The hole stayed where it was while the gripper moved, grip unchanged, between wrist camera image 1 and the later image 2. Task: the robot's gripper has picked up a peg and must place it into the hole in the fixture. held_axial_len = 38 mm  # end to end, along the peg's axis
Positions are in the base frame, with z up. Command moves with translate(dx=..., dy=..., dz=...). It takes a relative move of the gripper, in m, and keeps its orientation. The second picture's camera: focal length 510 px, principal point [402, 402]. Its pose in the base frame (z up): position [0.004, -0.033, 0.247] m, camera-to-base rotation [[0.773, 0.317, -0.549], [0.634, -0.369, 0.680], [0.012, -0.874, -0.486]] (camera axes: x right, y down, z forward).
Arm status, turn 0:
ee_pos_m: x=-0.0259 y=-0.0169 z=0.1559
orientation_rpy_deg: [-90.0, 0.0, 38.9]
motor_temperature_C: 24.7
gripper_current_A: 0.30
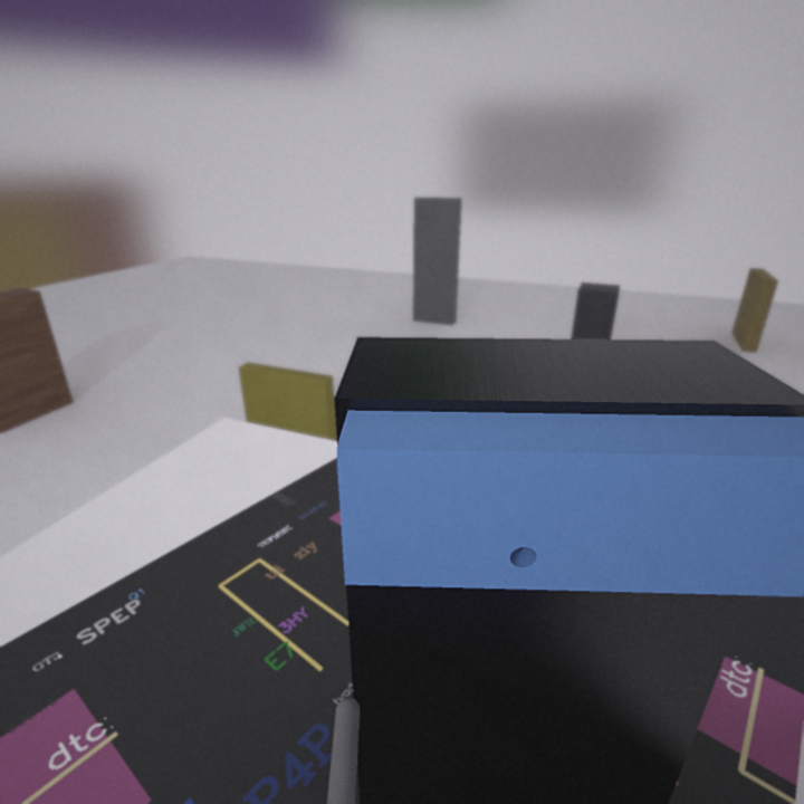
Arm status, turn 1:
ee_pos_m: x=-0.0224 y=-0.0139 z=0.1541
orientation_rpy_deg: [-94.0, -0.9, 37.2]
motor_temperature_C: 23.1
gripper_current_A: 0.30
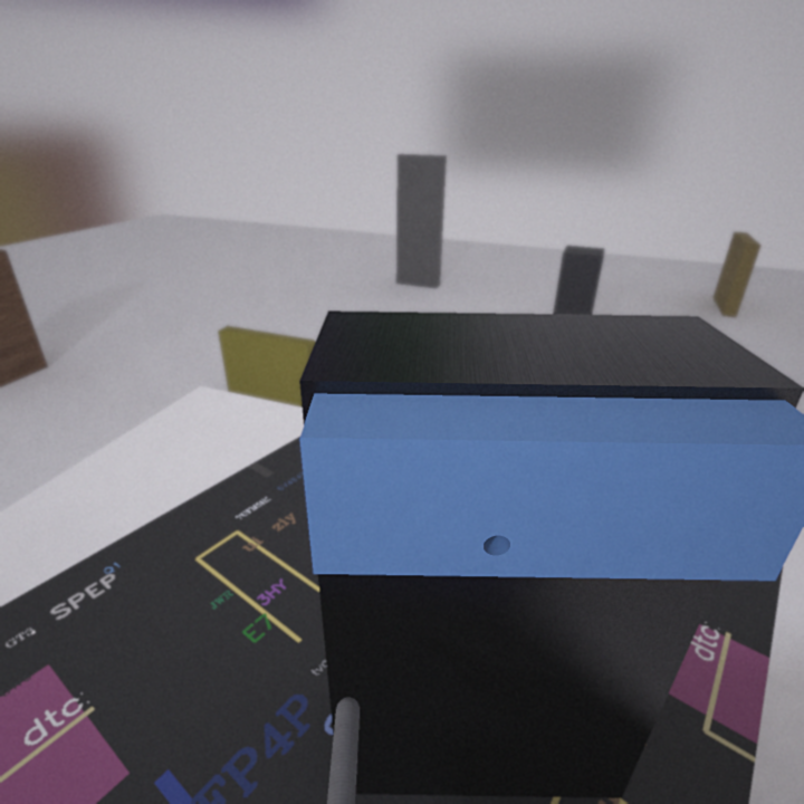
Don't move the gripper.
translate(dx=0.0000, dy=0.0000, dz=0.0000)
